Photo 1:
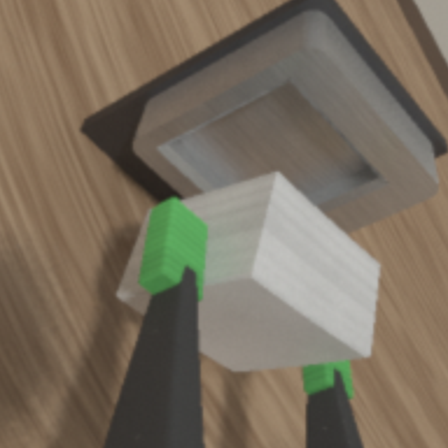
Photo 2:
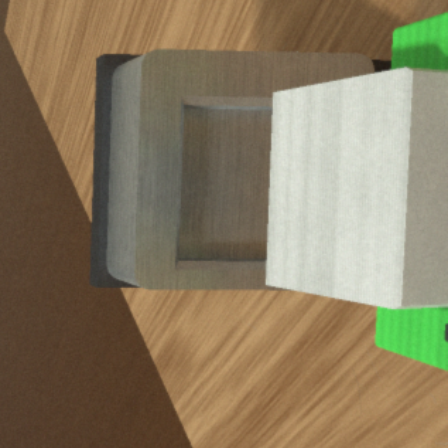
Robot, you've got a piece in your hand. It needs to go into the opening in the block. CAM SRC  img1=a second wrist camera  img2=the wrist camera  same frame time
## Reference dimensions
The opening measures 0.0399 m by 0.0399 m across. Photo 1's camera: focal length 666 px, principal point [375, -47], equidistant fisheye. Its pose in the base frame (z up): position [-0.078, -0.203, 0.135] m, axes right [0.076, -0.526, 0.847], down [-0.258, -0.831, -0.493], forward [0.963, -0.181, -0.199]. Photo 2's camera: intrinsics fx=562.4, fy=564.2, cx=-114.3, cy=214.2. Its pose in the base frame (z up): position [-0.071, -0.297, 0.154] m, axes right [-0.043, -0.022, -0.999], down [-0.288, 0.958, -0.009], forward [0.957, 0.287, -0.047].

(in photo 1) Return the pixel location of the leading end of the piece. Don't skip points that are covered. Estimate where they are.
[263, 237]
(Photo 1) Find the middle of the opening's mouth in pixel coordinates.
[273, 168]
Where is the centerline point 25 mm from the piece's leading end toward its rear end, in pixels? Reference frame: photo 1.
[241, 331]
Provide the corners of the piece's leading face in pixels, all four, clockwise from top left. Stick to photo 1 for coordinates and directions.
[153, 208], [277, 171], [376, 261], [254, 287]
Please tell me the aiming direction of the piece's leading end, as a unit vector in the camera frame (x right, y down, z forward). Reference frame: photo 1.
[0.09, -0.53, 0.84]
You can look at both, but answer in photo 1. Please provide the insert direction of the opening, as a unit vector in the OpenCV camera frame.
[-0.05, -0.45, 0.89]
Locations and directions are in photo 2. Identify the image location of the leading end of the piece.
[343, 190]
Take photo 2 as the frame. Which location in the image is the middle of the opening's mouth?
[262, 184]
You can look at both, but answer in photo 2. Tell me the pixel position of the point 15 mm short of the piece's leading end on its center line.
[424, 190]
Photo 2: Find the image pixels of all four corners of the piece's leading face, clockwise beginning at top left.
[273, 96], [416, 104], [408, 277], [265, 281]
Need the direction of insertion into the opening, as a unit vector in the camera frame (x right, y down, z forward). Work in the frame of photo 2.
[-0.05, -0.05, 1.00]
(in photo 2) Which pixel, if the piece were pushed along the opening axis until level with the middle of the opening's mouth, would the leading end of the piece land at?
[261, 189]
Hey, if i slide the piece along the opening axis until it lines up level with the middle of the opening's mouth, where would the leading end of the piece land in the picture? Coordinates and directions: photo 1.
[270, 165]
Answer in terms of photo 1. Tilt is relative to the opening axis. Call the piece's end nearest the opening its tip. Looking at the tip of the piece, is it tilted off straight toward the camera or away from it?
Toward
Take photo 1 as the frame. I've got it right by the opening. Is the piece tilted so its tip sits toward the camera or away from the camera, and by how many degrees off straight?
Tip toward the camera, 7°
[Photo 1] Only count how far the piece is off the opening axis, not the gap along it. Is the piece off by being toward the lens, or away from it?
Toward the lens, 1.1 mm.
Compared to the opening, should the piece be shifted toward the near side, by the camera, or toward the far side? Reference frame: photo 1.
Toward the far side, 1.1 mm.
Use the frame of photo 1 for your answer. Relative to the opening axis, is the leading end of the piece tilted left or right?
Right
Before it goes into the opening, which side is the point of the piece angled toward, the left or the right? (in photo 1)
It's angled toward the right.
